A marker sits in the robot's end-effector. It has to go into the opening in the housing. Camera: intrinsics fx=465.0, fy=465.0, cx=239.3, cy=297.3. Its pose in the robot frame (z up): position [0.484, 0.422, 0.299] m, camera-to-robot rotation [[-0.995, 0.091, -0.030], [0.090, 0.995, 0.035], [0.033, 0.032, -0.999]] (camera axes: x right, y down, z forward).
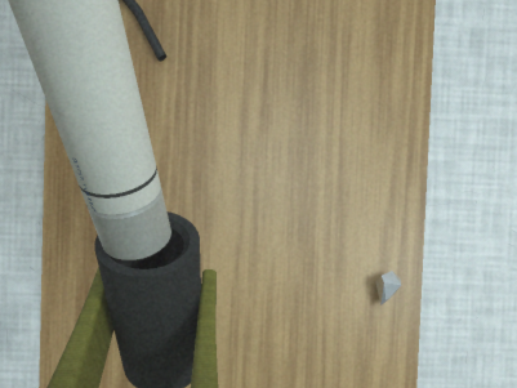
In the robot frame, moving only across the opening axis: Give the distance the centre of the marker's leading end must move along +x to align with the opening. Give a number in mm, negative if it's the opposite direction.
-2.0
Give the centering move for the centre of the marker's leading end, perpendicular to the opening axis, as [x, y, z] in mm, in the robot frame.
[-2.0, -0.4, -0.6]
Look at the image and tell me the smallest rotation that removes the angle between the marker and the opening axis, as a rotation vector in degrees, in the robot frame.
[0, -5, -5]
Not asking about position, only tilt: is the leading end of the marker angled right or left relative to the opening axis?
Right
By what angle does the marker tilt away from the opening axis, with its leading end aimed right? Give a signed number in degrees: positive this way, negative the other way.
6.6
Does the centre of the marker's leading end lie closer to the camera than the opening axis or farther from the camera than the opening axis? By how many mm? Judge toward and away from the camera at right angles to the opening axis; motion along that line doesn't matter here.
0.5 mm closer
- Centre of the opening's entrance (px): [147, 240]
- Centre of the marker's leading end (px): [137, 239]
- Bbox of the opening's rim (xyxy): [111, 219, 183, 264]
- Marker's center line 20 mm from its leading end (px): [111, 154]
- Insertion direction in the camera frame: [-0.04, 0.69, 0.72]
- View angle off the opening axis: 50.9°
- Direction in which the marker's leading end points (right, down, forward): [0.07, 0.68, 0.73]
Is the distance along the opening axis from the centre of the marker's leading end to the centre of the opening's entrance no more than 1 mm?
Yes
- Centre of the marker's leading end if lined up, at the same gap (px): [147, 237]
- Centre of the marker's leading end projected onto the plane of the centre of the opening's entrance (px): [138, 243]
